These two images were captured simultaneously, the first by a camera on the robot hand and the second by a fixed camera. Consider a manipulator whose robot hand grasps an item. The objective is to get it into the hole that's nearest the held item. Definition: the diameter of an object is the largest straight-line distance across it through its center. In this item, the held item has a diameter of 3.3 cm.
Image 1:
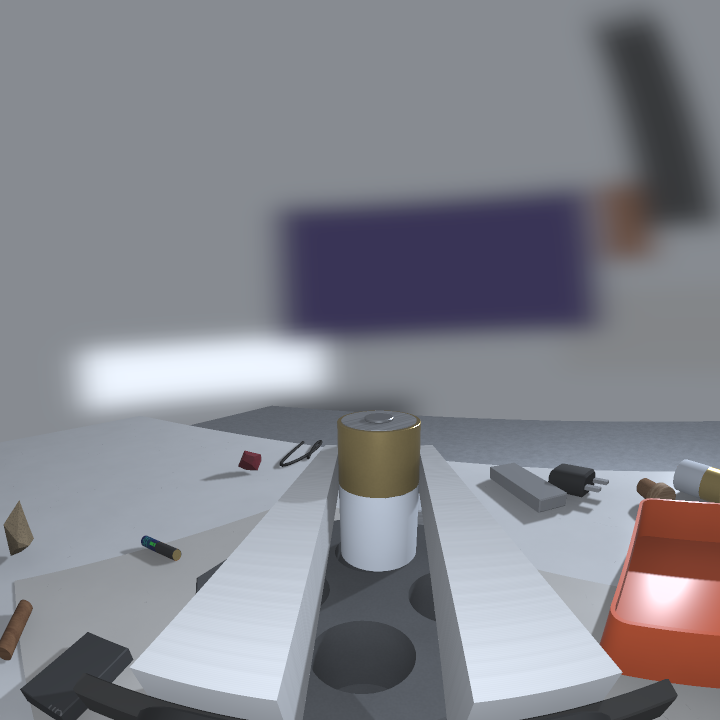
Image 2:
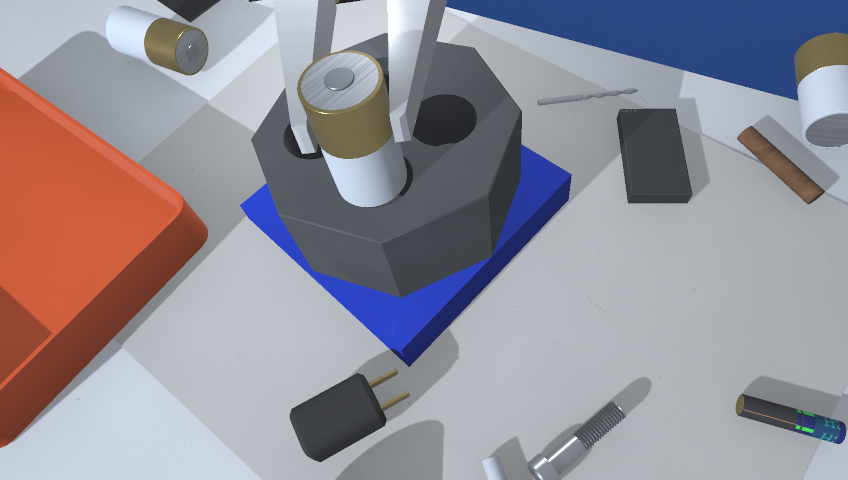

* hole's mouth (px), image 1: [372, 550]
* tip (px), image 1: [378, 550]
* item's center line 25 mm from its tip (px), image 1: [378, 501]
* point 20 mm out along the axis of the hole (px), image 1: [373, 512]
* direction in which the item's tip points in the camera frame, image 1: [0.01, 0.99, 0.12]
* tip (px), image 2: [372, 178]
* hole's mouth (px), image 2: [377, 177]
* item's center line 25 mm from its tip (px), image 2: [360, 142]
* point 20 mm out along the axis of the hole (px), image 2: [368, 150]
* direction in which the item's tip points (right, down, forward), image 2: [0.12, 0.51, 0.85]
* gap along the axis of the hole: 0.0 cm
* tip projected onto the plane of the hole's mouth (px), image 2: [372, 178]
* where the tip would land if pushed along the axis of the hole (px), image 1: [378, 551]
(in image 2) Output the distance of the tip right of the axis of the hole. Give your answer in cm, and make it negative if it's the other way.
-0.2
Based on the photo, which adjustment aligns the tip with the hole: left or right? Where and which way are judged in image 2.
right
